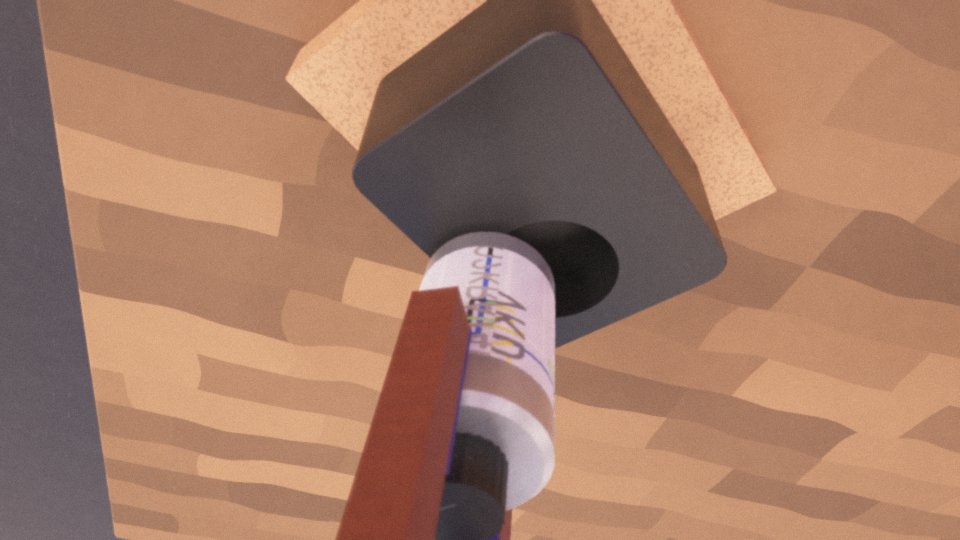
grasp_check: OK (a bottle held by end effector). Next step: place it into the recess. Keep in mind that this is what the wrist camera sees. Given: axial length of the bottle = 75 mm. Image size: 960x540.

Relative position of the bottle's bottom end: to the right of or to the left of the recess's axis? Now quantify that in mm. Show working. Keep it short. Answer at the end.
Leading end at [489, 284], recess at [551, 272]
Gap along the axis ≈ 3.1 mm
Pushed straight in, it lands at [489, 277]
Its miss has a component of 61.9 px left
Scale that way ≈ 3.62 px/mm
Offset = 61.9 / 3.62 = 17.1 mm
Final answer: left, 17.1 mm
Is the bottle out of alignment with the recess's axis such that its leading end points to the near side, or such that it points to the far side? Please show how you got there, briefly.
Leading end at [489, 284]
50 mm back along its center line: [470, 416]
If it were straight, that would be at [481, 443]
The difference has a component of 23.8 px to the near side
At about 2.61 px/mm, that's 23.8 / 2.61 = 9.1 mm
Its tail end leans asin(9.1 / 50) = 10° that way, so its leading end points to the far side
Final answer: far side
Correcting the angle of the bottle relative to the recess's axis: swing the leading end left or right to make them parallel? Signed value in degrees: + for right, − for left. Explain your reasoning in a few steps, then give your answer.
Leading end at [489, 284]
50 mm back along its center line: [470, 416]
If it were straight, that would be at [481, 443]
The difference has a component of 9.8 px left
At about 4.59 px/mm, that's 9.8 / 4.59 = 2.1 mm
Its tail end leans asin(2.1 / 50) = 2° that way, so its leading end points right
Final answer: -2
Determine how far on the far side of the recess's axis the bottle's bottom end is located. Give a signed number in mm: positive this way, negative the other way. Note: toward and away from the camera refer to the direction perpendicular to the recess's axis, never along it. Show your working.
Leading end at [489, 284], recess at [551, 272]
Gap along the axis ≈ 3.1 mm
Pushed straight in, it lands at [489, 277]
Its miss has a component of 4.4 px to the far side
Scale that way ≈ 2.62 px/mm
Offset = 4.4 / 2.62 = 1.7 mm
Final answer: +1.7
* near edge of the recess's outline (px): [553, 220]
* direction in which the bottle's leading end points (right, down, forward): [0.08, -0.55, 0.83]
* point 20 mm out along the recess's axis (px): [554, 326]
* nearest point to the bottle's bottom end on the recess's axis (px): [551, 280]
